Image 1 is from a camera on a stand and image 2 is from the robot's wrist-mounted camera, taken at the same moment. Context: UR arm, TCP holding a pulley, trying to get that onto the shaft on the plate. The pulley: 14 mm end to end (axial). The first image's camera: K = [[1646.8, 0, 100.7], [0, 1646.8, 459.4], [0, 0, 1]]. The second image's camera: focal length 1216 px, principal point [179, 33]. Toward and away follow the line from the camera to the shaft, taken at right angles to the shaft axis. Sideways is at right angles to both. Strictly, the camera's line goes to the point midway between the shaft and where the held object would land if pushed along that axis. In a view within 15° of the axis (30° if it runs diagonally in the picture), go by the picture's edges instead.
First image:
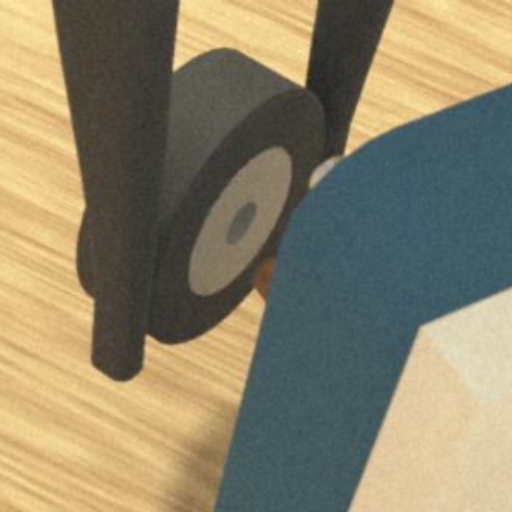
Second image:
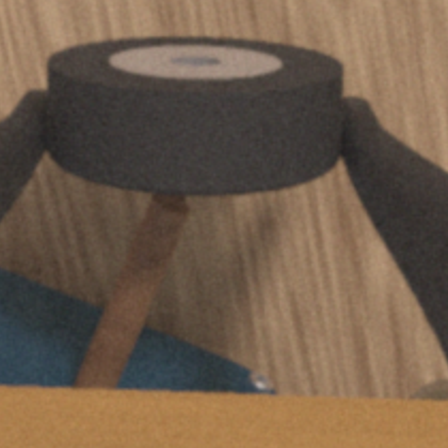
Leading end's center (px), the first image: [241, 223]
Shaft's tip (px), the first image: [265, 266]
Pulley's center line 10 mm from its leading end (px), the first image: [189, 191]
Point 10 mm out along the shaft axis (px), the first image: [231, 219]
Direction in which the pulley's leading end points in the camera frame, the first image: [0.76, 0.54, -0.37]
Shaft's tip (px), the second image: [175, 194]
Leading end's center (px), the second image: [193, 154]
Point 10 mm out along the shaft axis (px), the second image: [199, 137]
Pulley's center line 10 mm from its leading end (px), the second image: [194, 88]
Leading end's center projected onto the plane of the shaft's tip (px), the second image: [175, 198]
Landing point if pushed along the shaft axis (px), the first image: [267, 259]
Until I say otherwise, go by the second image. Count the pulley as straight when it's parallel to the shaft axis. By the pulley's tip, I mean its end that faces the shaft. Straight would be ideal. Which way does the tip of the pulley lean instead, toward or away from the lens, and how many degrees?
Toward the lens, 4°
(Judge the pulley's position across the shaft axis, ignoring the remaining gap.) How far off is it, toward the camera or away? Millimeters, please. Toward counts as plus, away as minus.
+1.5 mm
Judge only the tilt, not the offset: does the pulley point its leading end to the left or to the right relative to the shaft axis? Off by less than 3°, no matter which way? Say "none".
Right
